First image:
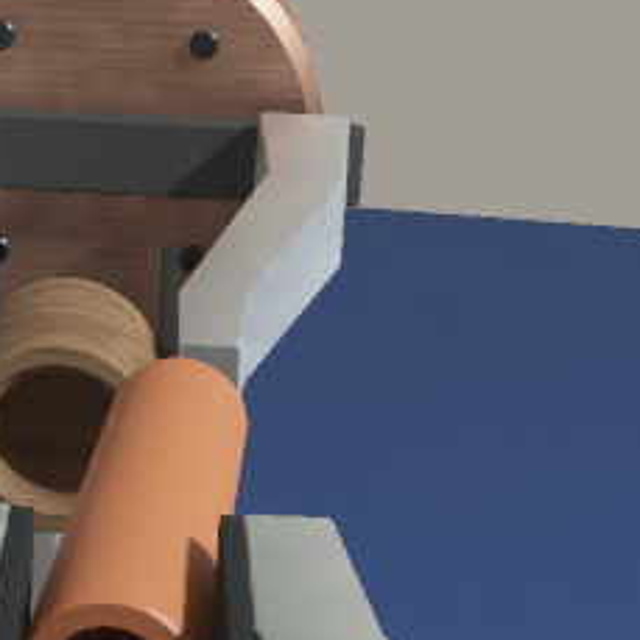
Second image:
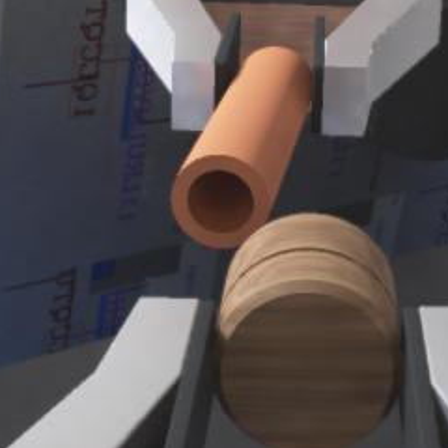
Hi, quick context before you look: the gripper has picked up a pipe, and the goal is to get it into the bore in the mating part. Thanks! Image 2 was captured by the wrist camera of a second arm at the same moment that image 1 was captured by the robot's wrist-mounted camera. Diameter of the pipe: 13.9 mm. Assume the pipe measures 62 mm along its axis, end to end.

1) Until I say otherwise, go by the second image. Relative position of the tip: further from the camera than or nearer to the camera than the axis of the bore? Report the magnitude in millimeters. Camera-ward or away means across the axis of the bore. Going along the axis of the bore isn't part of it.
Nearer, 6.4 mm
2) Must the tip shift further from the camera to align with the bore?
Yes
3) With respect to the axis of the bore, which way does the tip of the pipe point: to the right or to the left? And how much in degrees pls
Left, 5°
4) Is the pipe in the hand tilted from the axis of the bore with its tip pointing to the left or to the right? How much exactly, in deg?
Left, 5°
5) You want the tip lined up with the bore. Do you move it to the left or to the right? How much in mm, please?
Right, 13.7 mm
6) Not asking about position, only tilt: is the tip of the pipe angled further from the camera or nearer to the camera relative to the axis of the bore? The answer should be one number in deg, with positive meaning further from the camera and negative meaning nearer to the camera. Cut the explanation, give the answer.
3
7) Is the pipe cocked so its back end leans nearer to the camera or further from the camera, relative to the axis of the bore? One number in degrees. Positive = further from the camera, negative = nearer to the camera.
-3
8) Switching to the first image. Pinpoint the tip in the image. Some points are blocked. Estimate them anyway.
(178,423)
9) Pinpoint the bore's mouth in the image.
(55,440)
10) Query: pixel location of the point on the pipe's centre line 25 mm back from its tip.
(155,508)
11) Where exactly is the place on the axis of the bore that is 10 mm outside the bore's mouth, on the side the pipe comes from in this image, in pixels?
(50,475)
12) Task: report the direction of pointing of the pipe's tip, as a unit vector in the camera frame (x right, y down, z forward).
[0.08, -0.29, 0.95]
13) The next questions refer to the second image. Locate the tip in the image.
(220,201)
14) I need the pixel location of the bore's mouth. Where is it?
(309,292)
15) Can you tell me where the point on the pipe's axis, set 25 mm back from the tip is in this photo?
(246,147)
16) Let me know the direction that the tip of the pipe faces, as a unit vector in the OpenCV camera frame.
[-0.09, 0.35, -0.93]
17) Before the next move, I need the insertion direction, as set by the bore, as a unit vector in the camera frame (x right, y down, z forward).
[0.00, 0.31, -0.95]
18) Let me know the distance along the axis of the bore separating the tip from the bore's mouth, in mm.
13.5 mm
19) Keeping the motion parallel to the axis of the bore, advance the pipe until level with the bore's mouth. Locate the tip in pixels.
(212,233)
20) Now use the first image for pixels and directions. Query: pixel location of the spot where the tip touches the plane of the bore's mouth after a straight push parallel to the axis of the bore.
(178,378)
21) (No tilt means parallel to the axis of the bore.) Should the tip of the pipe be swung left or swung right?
It should be swung left.
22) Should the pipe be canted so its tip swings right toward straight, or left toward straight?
Left
